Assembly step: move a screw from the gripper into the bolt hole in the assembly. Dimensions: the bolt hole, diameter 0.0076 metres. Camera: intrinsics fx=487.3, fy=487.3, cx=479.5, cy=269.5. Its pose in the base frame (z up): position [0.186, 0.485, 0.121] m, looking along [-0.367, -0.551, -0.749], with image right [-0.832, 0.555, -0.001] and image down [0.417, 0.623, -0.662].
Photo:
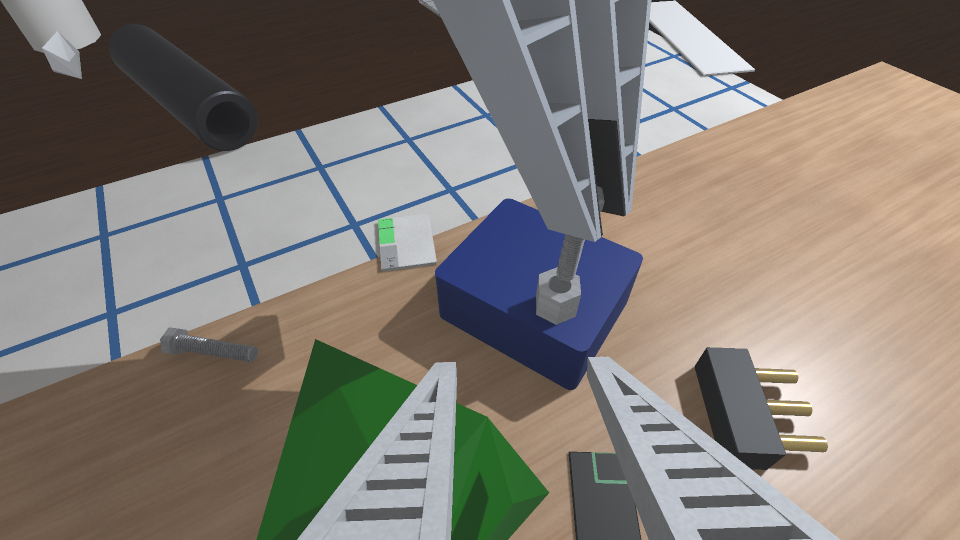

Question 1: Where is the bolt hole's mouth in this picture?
(559, 284)
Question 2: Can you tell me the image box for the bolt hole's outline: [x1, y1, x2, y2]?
[548, 275, 571, 293]
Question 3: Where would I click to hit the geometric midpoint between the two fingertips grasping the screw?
(589, 220)
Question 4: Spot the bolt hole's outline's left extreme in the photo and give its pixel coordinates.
(548, 281)
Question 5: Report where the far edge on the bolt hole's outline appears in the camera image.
(561, 275)
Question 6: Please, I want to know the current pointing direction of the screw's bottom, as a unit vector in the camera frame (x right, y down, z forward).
[-0.02, 0.64, 0.77]
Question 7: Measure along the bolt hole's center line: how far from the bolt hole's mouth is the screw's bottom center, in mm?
4.4 mm
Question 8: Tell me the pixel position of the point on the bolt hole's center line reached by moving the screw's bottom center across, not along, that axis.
(561, 275)
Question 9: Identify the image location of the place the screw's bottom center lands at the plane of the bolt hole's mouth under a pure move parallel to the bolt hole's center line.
(563, 283)
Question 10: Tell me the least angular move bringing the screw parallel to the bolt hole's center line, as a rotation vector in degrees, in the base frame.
[2, 0, 0]
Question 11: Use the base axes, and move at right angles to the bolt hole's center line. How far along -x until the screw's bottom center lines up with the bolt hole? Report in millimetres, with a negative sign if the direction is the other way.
-1.4
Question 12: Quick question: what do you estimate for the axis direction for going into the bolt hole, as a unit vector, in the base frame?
[0.00, 0.00, -1.00]
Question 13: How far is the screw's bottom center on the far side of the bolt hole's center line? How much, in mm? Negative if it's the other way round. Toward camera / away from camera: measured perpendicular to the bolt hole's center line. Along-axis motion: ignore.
0.7
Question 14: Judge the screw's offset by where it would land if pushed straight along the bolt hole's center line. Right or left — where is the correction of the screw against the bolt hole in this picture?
Left
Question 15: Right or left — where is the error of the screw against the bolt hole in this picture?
Right
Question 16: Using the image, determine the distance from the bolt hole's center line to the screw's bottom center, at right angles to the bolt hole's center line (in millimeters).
1.4 mm
